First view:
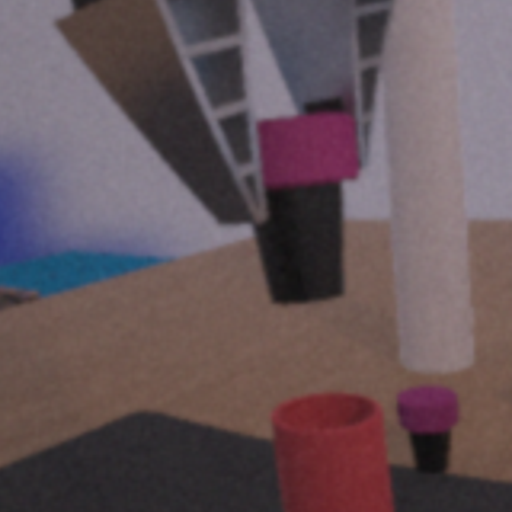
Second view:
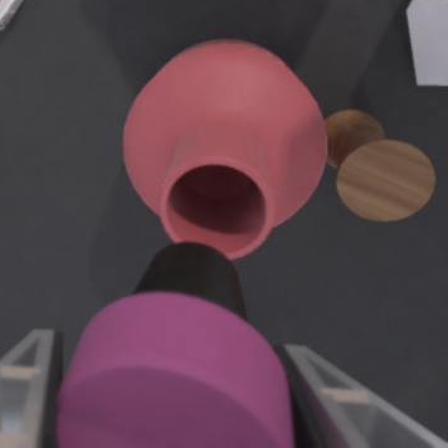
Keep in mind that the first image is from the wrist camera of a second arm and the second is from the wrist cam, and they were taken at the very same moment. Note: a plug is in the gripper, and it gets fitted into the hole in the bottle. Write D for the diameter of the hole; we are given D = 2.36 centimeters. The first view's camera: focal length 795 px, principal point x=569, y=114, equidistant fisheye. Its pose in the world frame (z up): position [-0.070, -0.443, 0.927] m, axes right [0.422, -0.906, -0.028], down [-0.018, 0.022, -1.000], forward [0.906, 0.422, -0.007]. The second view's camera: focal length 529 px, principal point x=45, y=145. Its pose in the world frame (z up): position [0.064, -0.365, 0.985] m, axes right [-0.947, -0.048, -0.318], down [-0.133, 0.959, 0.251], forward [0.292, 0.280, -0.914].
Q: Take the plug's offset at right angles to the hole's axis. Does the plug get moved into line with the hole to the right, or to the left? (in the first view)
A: right
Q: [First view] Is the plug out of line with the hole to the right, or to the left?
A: left
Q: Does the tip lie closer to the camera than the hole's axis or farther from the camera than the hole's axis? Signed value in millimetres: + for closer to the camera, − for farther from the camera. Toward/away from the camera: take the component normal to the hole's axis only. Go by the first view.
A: -5.9
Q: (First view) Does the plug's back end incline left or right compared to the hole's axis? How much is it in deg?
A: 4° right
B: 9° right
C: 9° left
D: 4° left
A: D
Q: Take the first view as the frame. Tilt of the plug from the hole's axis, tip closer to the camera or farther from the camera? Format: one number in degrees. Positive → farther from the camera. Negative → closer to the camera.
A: -5
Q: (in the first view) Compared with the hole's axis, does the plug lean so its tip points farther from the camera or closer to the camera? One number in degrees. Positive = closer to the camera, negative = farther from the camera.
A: 5
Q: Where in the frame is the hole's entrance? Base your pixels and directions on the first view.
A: x=326, y=410
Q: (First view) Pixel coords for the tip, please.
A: x=308, y=297
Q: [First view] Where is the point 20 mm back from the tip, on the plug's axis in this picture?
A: x=297, y=214
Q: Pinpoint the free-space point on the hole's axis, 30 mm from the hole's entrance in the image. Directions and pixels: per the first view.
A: x=315, y=289
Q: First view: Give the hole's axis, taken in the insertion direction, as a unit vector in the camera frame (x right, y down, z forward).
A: [0.03, 1.00, 0.01]
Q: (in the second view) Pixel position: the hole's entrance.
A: x=214, y=210
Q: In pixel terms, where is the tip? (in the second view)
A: x=192, y=280
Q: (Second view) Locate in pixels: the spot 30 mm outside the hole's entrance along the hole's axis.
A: x=211, y=266
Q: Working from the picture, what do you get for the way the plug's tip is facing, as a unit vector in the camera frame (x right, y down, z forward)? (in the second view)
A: [0.34, -0.35, 0.88]
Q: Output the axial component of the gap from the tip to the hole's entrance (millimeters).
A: 26.7
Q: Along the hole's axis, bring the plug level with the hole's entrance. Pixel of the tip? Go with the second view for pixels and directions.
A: x=199, y=228
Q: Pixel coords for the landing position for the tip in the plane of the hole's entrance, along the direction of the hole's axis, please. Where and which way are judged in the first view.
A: x=318, y=403
